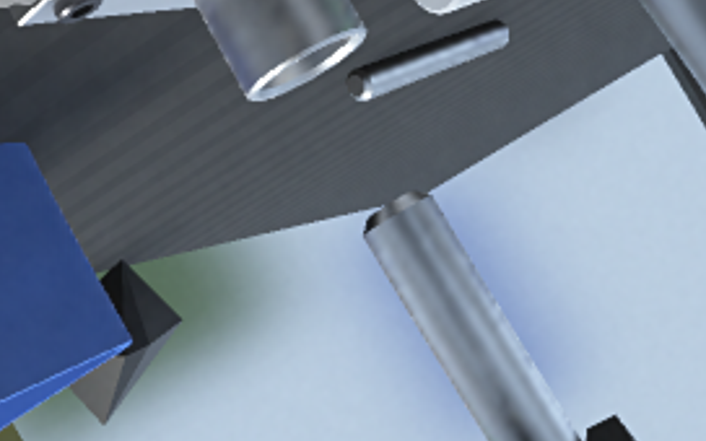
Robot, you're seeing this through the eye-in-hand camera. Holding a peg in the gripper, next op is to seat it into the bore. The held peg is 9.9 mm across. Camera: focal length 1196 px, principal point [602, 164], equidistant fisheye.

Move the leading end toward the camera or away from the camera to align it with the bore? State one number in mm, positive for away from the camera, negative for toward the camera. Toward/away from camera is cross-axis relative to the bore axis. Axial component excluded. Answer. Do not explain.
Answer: -0.7
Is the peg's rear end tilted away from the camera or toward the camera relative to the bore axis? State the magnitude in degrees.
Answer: 0°
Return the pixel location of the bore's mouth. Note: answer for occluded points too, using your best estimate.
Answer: [308, 67]
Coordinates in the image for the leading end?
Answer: [390, 204]
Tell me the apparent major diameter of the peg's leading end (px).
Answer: 55 px
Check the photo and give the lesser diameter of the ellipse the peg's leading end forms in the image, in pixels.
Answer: 3 px
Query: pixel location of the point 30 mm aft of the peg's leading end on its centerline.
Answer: [518, 414]
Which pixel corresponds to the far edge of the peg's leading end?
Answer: [391, 205]
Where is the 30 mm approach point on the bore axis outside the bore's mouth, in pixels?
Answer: [432, 279]
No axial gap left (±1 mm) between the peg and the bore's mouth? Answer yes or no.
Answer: no
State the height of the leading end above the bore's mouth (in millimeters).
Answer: 19.5 mm
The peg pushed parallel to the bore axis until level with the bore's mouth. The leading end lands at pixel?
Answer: [311, 66]
